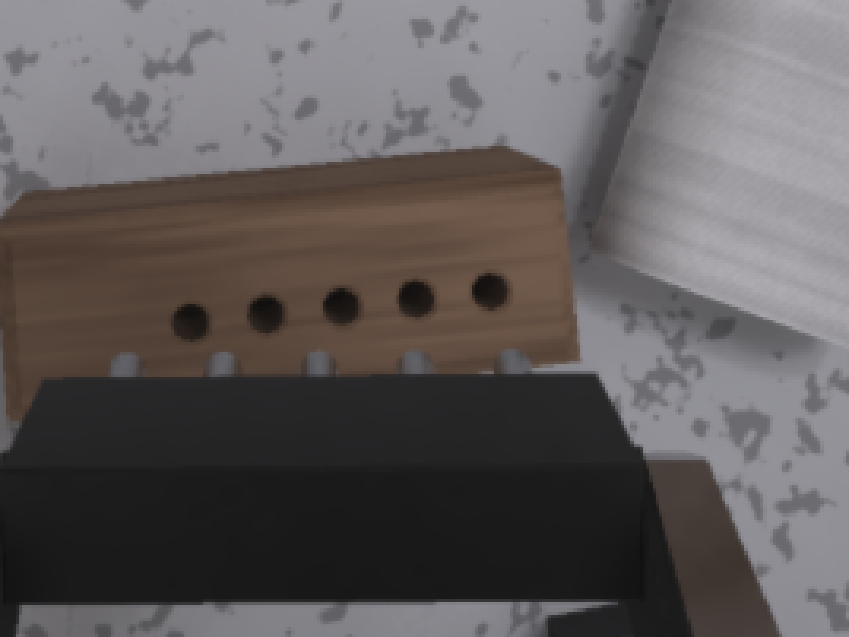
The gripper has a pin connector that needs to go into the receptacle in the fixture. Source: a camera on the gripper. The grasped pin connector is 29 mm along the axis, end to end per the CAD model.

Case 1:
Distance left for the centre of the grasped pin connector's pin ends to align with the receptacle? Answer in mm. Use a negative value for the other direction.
-5
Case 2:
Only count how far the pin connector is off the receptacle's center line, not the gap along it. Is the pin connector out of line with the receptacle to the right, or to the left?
left
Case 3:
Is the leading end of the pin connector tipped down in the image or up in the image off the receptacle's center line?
Up
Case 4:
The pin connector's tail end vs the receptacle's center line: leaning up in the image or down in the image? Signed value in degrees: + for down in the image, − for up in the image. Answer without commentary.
7.4
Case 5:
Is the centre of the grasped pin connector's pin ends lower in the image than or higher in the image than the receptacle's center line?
Higher
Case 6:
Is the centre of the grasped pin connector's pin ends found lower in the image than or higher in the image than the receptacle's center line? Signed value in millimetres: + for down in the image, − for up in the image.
-1
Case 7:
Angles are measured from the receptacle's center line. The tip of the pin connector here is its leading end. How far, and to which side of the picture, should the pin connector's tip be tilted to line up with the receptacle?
4.5° to the left
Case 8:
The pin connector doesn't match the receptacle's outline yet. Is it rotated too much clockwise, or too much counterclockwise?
It's rotated too much clockwise.
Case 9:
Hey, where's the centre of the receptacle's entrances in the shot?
[341, 307]
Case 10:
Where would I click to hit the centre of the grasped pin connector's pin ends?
[319, 369]
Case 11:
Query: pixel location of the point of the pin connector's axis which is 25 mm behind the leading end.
[320, 507]
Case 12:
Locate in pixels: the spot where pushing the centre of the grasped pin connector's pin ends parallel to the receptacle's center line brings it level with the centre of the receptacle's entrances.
[292, 295]
